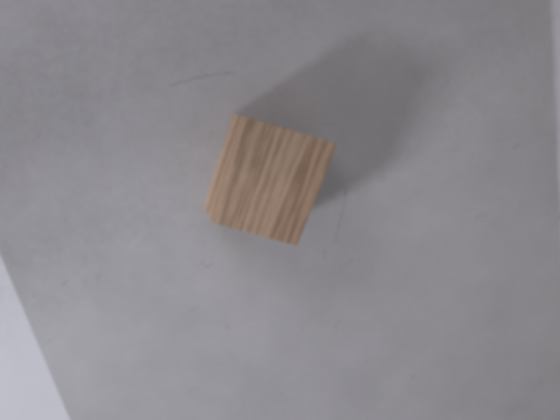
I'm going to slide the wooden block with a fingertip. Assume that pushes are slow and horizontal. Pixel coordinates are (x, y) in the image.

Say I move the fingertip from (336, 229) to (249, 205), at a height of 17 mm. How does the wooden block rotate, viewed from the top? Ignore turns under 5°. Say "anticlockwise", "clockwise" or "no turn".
clockwise
